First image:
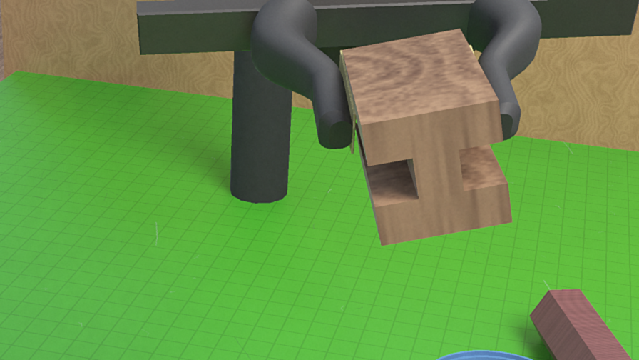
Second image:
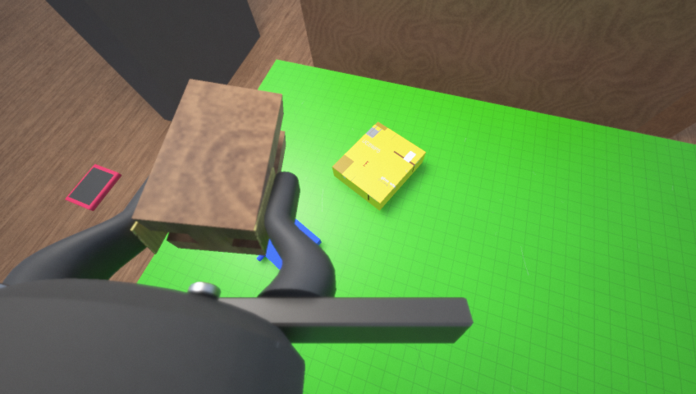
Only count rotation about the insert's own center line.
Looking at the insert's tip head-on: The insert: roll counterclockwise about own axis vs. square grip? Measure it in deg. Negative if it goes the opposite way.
+9
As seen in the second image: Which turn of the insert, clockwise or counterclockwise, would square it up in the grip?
counterclockwise
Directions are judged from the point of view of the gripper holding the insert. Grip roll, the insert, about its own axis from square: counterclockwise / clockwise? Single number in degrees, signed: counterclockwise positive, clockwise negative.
-9
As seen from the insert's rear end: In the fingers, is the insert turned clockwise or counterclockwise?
clockwise
